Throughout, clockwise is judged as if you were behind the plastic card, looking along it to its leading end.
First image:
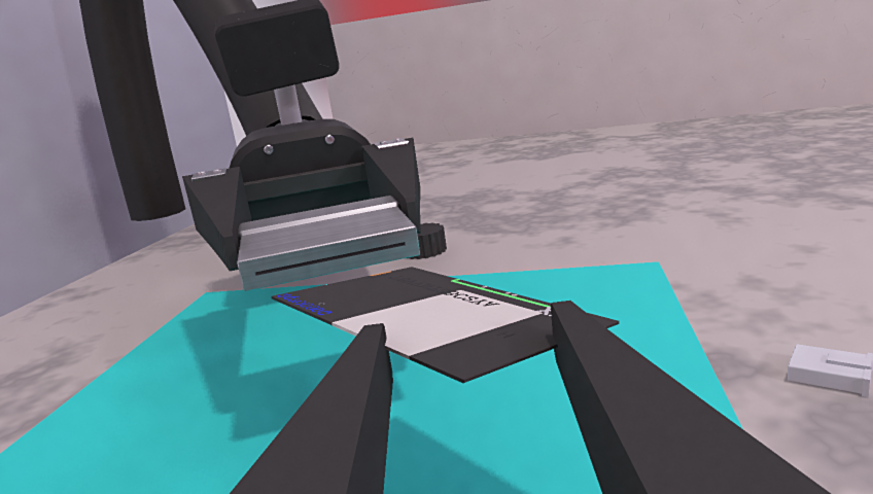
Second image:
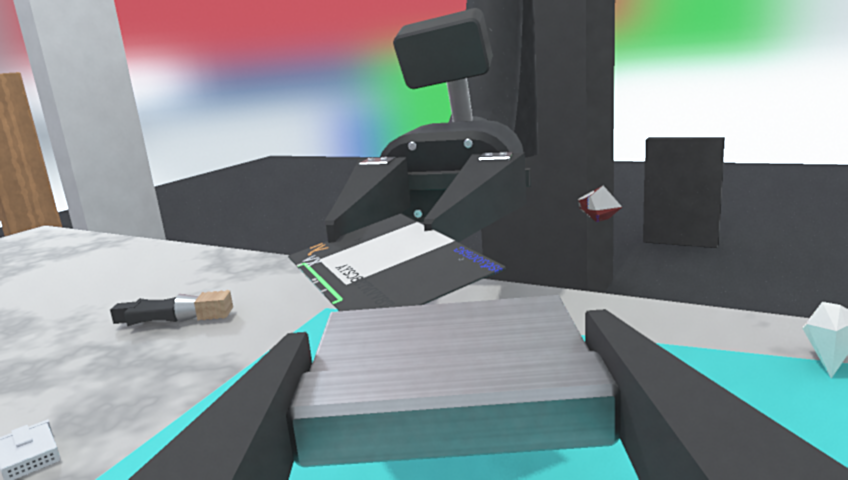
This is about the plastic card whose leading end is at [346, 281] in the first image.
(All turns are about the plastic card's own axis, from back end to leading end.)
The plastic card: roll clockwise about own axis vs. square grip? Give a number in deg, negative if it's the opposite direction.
8
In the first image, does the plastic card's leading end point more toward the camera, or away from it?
Away
